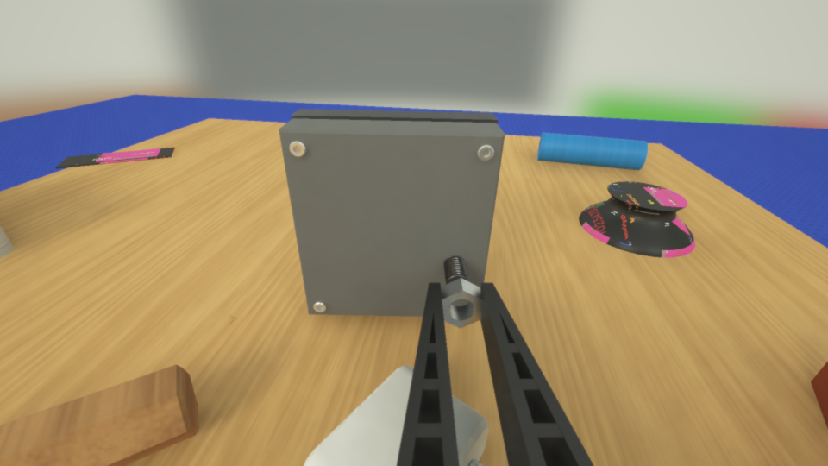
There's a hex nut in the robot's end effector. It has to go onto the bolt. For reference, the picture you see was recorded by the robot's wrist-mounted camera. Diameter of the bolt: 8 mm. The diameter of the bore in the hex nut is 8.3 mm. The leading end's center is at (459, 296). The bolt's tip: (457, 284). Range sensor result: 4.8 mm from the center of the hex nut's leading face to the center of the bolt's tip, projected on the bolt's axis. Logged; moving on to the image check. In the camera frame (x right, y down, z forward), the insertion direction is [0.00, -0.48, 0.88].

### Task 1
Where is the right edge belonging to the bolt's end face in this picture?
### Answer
(469, 283)
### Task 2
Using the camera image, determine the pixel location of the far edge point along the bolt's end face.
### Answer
(459, 293)
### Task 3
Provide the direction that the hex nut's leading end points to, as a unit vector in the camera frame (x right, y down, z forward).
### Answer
[0.01, -0.44, 0.90]
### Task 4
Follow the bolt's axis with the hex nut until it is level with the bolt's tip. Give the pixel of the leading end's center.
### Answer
(457, 286)
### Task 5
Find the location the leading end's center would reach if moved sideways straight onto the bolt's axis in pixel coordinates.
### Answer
(459, 294)
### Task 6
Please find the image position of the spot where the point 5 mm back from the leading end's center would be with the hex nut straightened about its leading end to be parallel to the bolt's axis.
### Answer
(461, 306)
